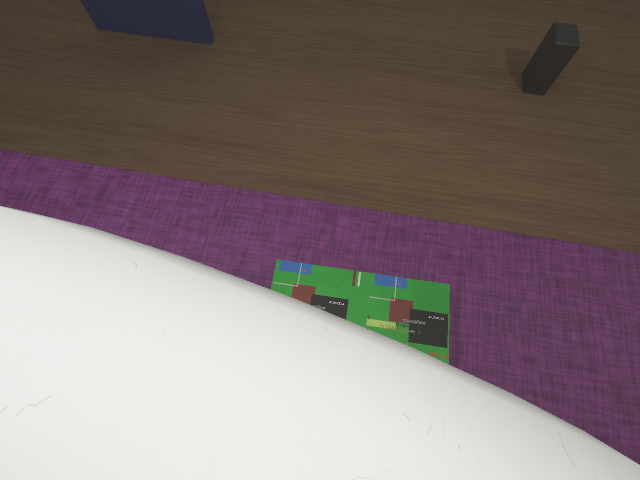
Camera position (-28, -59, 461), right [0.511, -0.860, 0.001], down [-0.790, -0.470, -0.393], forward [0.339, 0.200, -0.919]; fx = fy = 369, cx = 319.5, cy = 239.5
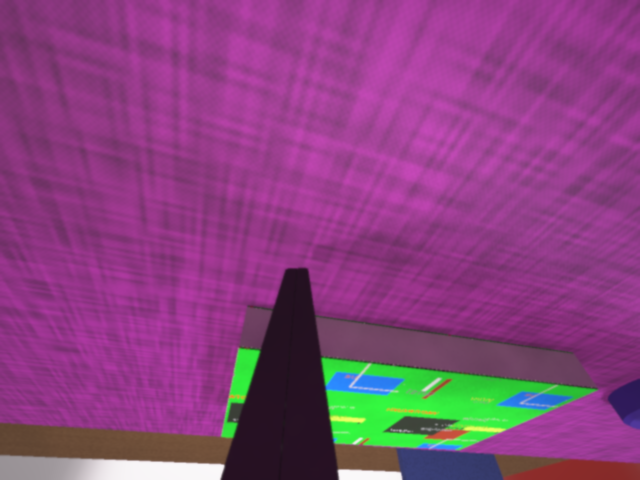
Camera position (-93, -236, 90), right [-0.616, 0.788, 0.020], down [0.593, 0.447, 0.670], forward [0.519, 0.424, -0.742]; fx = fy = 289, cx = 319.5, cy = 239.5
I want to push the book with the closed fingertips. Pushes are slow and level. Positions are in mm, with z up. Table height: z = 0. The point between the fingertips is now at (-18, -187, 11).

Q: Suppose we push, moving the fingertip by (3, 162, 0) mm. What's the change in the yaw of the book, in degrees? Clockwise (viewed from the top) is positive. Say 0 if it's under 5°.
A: 12
